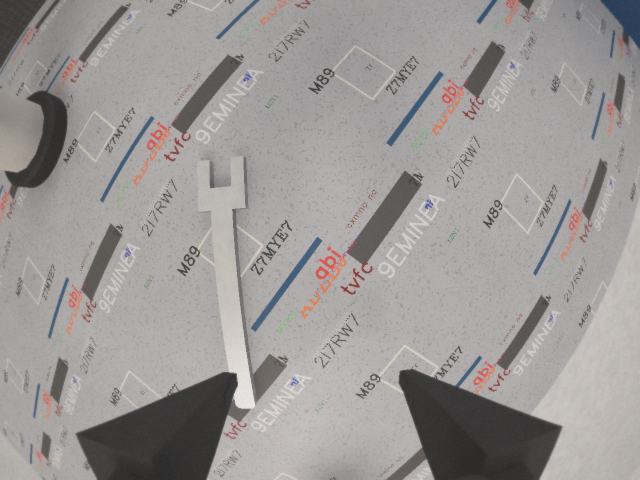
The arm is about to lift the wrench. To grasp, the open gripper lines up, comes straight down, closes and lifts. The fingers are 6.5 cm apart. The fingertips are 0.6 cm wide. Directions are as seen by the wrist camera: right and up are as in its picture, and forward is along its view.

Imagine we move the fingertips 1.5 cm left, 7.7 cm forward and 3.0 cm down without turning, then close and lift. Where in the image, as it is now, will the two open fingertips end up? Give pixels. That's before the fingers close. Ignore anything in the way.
(248, 366) and (344, 367)

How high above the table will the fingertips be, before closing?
0.4 cm

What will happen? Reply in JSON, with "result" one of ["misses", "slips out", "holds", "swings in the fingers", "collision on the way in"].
{"result": "collision on the way in"}
